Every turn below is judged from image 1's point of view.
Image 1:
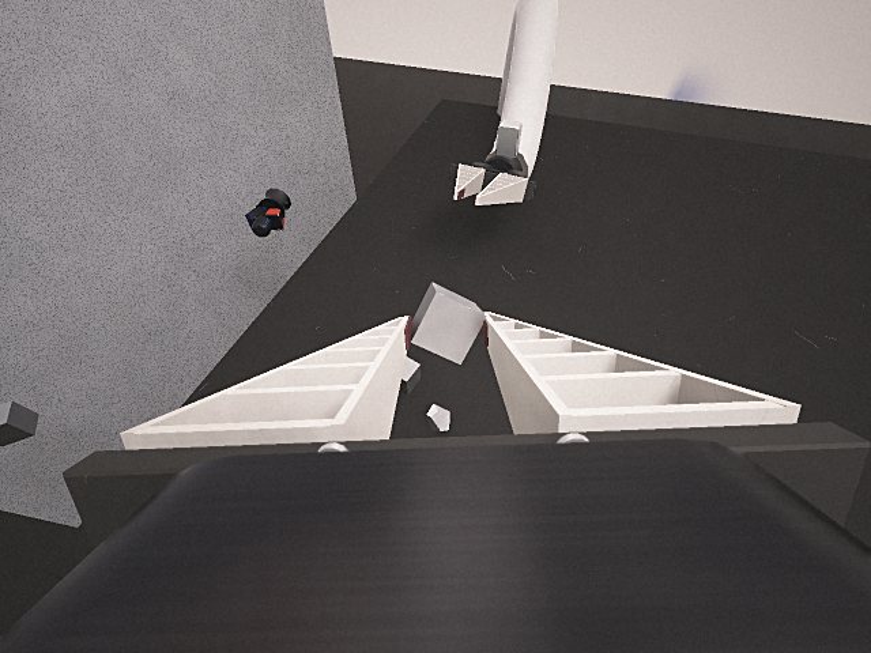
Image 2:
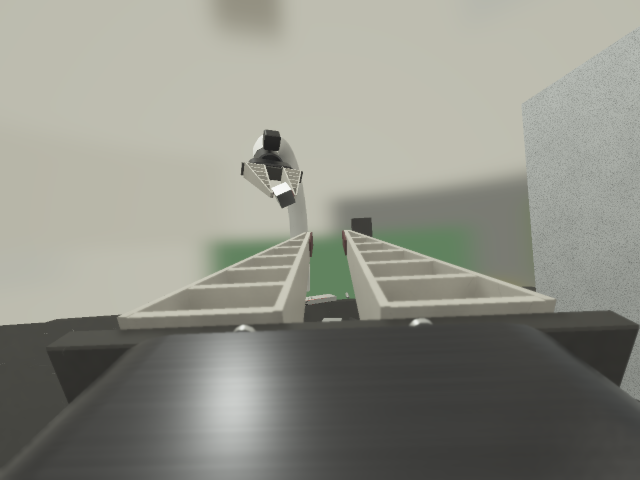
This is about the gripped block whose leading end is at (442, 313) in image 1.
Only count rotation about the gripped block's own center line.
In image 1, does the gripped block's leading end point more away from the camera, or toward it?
Away

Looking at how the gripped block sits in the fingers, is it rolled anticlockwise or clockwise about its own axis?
Clockwise

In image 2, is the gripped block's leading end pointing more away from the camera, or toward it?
Toward

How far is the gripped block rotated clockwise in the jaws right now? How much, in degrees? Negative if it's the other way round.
+30
